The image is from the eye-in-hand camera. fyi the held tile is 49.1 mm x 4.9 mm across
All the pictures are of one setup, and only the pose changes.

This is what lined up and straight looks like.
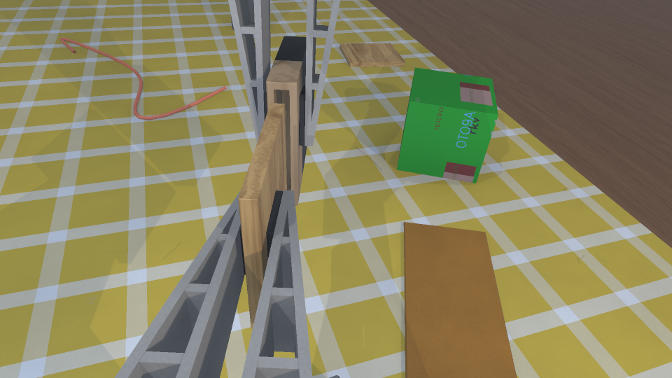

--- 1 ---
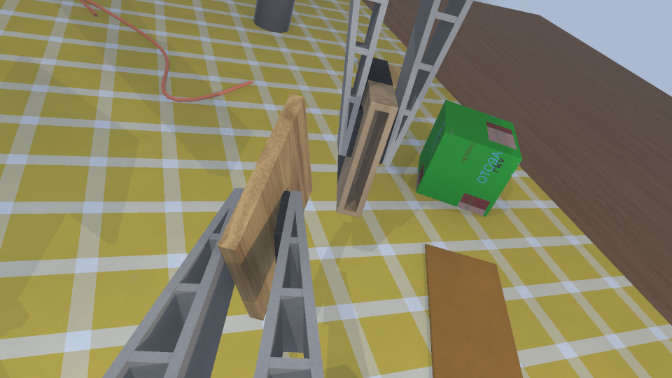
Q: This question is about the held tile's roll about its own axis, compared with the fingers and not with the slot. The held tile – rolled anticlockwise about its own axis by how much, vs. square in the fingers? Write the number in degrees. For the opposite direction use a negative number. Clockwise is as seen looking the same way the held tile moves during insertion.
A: 2
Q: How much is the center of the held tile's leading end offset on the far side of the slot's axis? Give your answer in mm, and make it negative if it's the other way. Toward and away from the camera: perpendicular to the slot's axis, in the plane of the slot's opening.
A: -18.7
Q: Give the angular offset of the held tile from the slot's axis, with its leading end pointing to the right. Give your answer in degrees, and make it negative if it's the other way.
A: 13
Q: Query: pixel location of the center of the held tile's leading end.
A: [302, 146]
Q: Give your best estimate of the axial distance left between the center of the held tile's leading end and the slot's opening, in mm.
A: 20.3 mm
